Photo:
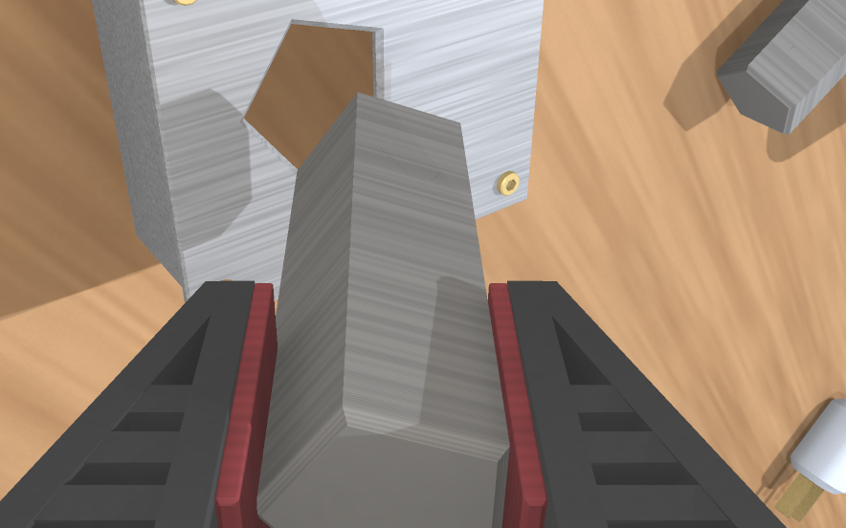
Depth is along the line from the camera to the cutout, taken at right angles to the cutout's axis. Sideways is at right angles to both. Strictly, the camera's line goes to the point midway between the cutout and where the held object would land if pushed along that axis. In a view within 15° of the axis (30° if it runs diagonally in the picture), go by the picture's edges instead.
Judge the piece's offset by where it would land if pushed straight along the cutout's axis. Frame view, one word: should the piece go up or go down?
up

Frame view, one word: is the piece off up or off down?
down

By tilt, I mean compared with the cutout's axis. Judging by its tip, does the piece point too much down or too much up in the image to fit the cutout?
up

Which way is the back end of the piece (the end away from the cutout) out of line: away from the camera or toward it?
Toward it

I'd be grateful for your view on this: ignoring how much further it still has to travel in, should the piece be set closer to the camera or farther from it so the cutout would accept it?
closer

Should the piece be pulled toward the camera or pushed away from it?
pulled

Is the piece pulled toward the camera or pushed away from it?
pushed
